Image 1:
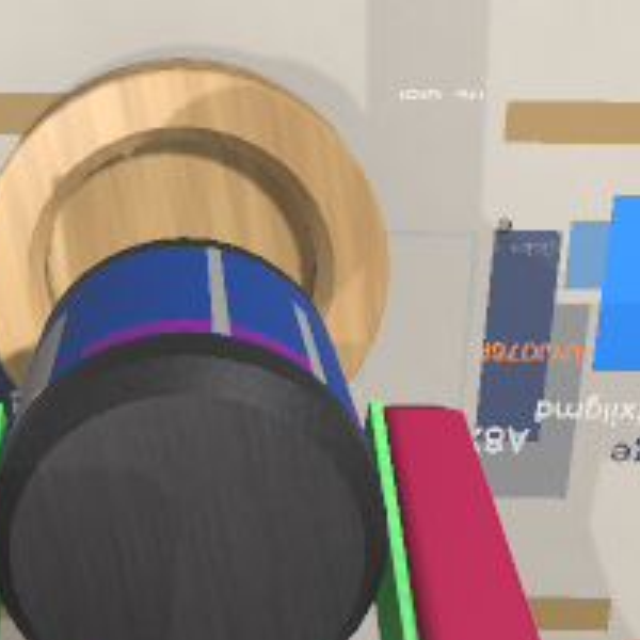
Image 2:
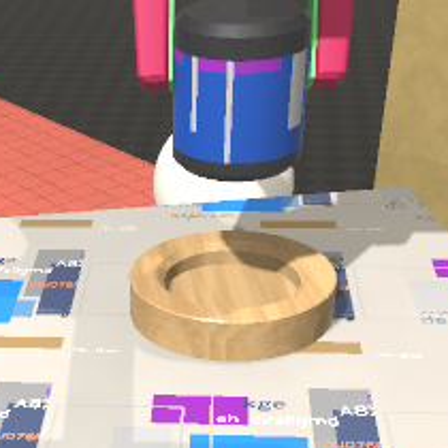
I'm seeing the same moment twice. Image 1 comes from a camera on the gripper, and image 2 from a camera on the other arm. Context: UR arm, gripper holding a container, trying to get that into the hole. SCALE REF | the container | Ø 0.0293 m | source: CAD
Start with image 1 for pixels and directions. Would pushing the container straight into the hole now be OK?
Yes. It's lined up and straight, so slide it straight in.
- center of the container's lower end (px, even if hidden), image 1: [184, 373]
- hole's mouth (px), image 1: [180, 277]
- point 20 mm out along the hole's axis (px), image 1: [180, 339]
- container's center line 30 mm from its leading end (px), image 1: [186, 538]
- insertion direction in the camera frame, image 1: [0.02, -0.28, 0.96]
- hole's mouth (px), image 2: [232, 272]
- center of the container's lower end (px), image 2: [235, 161]
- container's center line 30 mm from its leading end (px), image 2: [242, 22]
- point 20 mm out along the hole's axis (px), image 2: [236, 193]
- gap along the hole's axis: 27.4 mm
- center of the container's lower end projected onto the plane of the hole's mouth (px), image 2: [230, 270]
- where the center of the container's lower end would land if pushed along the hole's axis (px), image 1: [183, 283]
